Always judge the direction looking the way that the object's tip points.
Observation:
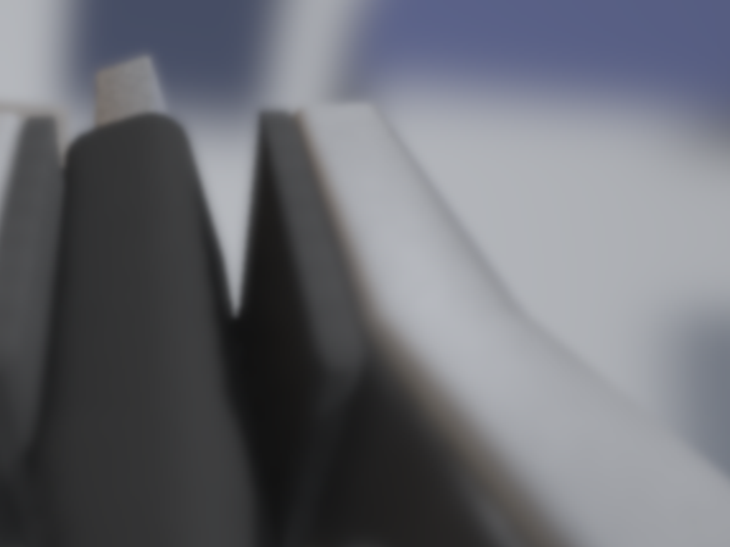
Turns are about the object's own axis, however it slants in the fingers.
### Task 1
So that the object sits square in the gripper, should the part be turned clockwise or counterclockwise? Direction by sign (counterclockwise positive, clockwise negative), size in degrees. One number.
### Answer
-16.3

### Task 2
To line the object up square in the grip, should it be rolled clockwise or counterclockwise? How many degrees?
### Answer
16.3 degrees clockwise
